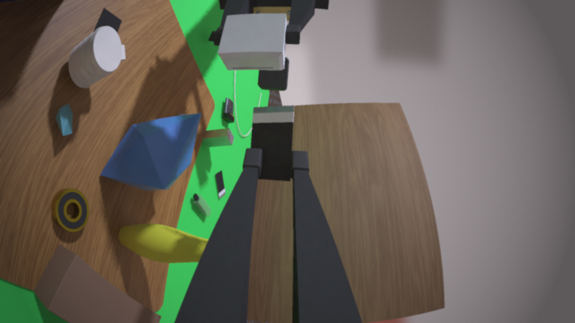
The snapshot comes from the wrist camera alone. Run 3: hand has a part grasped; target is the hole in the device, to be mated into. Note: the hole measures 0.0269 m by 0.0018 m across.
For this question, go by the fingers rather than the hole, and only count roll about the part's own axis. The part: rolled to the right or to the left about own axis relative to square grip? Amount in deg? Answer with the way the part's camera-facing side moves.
Left, 19°

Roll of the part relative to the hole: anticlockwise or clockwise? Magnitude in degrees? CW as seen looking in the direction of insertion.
Anticlockwise, 15°

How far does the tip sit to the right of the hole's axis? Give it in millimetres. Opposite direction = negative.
+15.4

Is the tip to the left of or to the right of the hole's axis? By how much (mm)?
Right, 15.4 mm

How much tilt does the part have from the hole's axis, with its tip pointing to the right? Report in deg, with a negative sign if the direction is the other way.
-1

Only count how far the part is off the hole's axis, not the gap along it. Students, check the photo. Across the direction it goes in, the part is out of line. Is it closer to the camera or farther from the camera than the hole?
Closer

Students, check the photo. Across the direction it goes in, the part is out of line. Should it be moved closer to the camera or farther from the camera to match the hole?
Farther

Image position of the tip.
(273, 106)

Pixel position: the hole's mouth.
(252, 68)

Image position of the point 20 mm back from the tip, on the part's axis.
(271, 139)

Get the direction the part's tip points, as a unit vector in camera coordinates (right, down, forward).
[0.05, -1.00, 0.01]

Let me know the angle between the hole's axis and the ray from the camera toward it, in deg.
61°

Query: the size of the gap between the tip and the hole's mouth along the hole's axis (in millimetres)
26.8 mm
